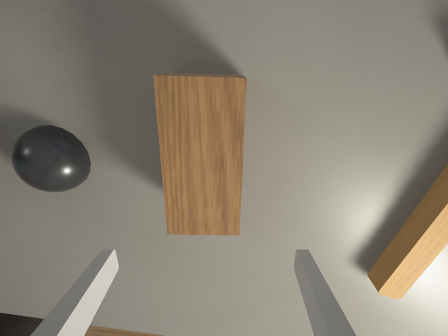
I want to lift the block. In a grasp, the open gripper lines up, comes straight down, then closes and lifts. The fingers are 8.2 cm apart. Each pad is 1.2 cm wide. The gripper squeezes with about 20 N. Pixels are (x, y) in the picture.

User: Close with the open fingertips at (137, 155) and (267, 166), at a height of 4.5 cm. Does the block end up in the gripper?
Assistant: Yes
